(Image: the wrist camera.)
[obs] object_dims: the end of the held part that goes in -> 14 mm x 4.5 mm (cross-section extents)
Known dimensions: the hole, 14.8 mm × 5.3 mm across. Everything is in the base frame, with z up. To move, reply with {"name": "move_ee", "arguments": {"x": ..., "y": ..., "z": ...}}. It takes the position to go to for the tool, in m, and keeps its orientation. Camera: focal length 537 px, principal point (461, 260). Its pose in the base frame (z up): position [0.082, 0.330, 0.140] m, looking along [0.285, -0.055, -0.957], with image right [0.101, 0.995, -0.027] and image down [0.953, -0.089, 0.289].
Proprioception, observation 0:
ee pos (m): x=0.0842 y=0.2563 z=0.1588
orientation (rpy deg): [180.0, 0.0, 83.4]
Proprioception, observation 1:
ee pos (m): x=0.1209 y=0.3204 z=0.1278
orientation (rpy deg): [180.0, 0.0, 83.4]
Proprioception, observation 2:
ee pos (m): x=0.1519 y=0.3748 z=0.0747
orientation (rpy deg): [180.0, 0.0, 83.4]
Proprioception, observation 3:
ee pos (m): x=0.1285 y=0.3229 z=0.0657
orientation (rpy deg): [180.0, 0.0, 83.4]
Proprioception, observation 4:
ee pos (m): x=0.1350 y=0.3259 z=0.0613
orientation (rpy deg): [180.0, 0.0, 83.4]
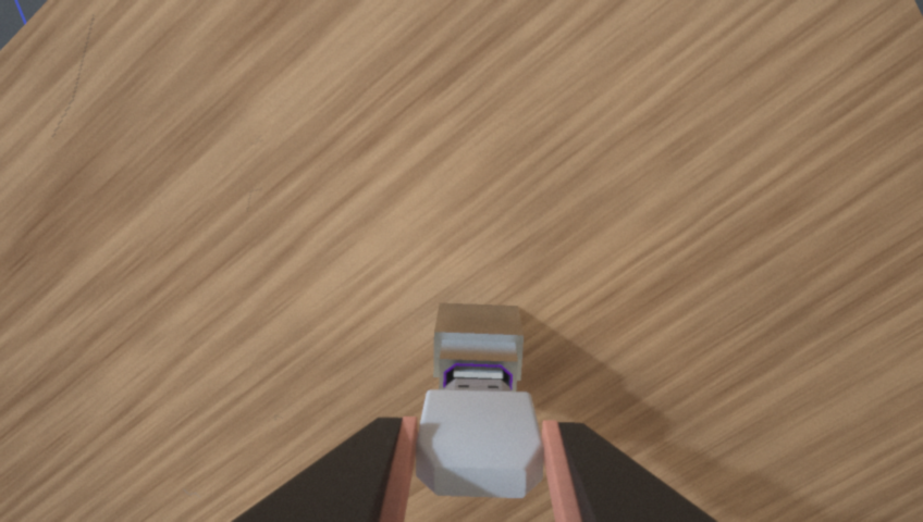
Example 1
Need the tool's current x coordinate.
0.1350
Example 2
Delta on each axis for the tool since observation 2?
x=-0.0169 y=-0.0489 z=-0.0134
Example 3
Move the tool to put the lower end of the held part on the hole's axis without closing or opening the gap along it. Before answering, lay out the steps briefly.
Now at x=0.1350 y=0.3259 z=0.0613
Move by x=0.0008 y=-0.0001 z=0.0000
x: 0.1350 + 0.0008 = 0.1358
y: 0.3259 - 0.0001 = 0.3258
z: 0.0613 + 0.0000 = 0.0613
So: {"name": "move_ee", "arguments": {"x": 0.1358, "y": 0.3258, "z": 0.0613}}
